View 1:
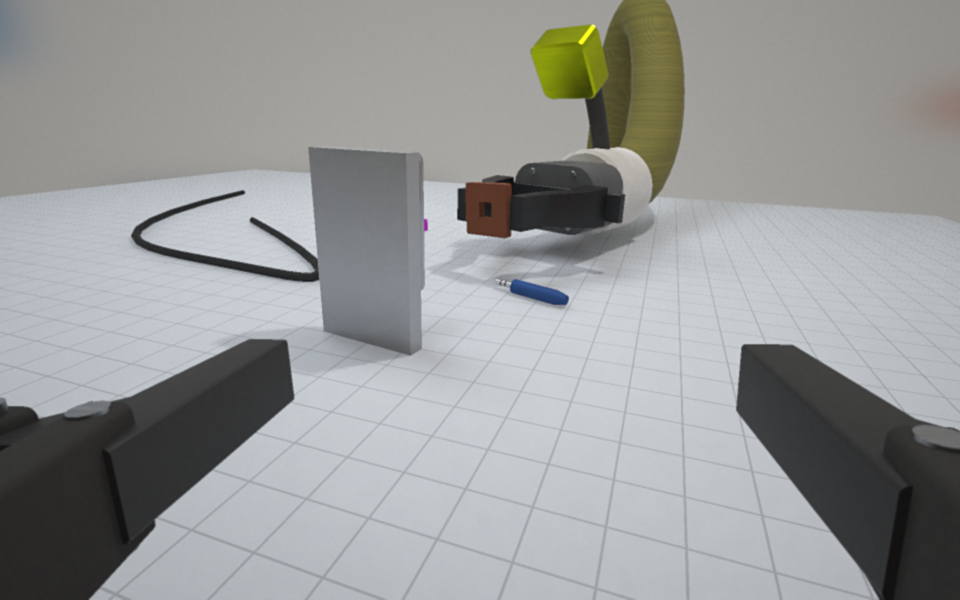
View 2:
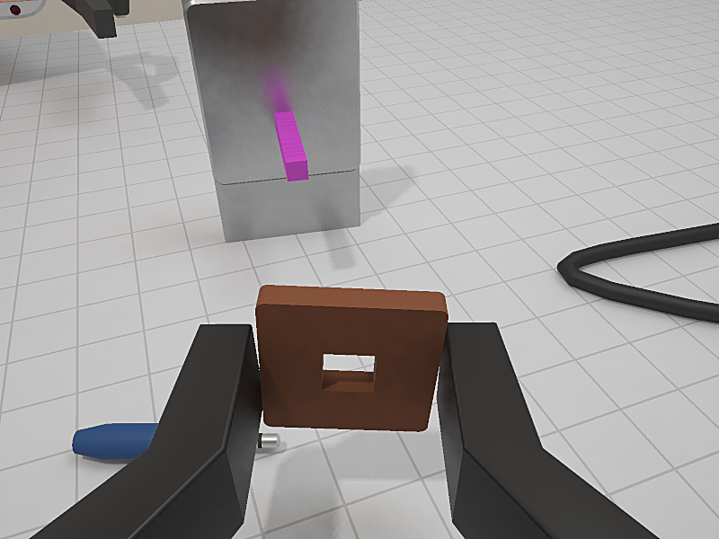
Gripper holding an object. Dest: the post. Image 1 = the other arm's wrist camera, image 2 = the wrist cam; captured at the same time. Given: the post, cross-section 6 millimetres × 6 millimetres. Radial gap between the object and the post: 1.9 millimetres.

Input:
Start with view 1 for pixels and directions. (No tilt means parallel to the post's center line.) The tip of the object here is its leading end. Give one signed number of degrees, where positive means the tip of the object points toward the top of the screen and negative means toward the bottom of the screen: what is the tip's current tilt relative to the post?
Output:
4.2

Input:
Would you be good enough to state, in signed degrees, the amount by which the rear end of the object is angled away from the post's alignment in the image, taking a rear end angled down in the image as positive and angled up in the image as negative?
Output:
+4.2°

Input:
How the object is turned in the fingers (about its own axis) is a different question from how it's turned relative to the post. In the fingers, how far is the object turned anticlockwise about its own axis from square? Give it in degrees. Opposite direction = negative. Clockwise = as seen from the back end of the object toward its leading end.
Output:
-3.6

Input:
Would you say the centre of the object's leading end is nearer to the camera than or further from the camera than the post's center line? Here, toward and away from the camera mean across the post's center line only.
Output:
Further

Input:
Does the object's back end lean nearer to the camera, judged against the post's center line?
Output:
Yes

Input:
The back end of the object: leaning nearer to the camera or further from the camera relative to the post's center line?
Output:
Nearer

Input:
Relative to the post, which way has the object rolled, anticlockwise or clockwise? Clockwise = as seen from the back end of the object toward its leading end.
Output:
Clockwise
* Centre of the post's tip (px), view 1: x=422, y=224
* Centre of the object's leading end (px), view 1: x=485, y=210
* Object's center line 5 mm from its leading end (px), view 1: x=490, y=209
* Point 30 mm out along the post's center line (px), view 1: x=453, y=215
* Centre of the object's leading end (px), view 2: x=349, y=353
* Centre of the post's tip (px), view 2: x=297, y=171
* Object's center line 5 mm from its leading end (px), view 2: x=348, y=372
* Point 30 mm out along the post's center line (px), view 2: x=312, y=229
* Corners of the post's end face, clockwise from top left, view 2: x=285, y=162, x=307, y=160, x=308, y=179, x=287, y=181
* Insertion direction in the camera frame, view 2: [-0.20, -0.59, 0.78]
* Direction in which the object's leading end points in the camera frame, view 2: [0.00, -0.61, 0.79]
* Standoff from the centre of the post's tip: 70.0 mm
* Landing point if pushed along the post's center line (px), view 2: x=302, y=179
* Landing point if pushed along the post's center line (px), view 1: x=420, y=229

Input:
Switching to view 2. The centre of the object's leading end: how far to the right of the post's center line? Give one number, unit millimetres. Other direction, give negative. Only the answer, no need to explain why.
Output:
0.8

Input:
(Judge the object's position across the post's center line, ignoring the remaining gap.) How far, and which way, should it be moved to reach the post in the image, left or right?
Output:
0.8 mm left
